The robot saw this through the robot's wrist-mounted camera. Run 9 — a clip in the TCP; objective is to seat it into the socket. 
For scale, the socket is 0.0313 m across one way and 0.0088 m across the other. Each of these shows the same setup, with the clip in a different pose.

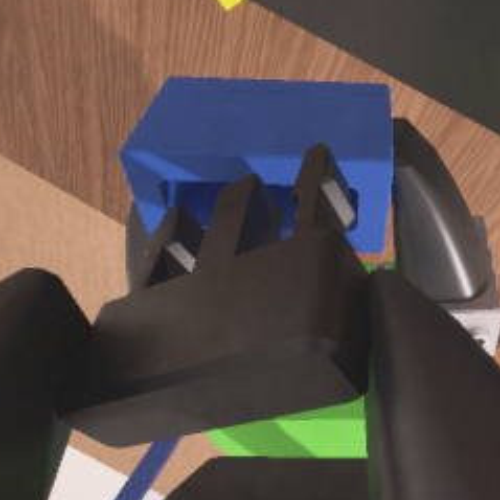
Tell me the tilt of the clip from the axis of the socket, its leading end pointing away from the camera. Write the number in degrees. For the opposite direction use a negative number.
0
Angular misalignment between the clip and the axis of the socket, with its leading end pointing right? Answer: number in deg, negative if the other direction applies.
0
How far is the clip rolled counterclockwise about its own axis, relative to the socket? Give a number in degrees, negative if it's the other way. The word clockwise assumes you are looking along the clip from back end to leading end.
27
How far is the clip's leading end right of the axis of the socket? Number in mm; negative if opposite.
-1.2
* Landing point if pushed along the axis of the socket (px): [258, 181]
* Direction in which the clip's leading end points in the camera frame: [0.05, -0.76, 0.65]
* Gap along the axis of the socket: 4.2 mm

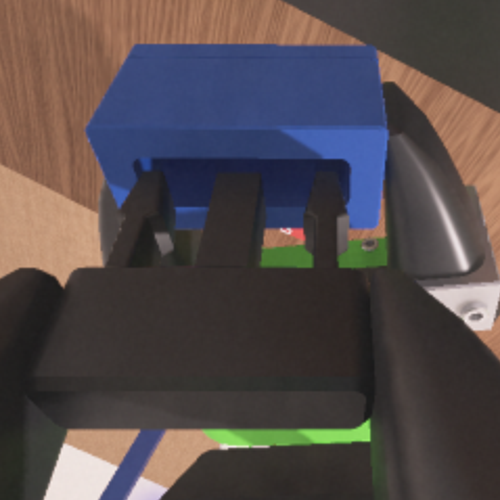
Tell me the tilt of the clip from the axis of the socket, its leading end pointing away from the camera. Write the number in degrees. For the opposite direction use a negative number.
0
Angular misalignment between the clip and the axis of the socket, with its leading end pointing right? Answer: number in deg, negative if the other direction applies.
0
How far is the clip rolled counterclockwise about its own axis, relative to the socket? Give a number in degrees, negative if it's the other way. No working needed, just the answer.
0
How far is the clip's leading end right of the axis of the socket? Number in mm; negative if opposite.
0.0
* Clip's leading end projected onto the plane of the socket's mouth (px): [245, 183]
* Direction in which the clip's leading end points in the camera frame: [0.00, -0.78, 0.62]
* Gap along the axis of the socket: 2.1 mm
